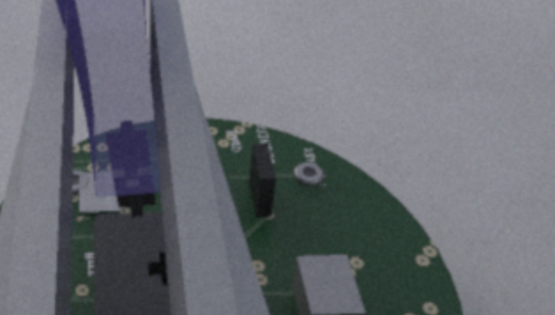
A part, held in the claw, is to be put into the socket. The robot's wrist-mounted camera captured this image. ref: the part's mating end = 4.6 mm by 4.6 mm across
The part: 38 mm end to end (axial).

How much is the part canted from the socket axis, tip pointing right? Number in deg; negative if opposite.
4.7
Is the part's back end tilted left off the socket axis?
Yes
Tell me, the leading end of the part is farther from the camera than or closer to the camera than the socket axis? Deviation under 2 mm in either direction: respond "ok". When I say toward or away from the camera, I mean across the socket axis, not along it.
ok
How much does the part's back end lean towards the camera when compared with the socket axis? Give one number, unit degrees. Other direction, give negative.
5.9
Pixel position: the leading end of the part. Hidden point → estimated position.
x=136, y=202
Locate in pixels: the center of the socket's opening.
x=168, y=267
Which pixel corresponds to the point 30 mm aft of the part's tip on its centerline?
x=108, y=15
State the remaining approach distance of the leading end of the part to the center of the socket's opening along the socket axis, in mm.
12.0 mm
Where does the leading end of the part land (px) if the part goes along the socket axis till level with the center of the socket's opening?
x=137, y=265
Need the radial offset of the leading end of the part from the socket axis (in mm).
4.1 mm
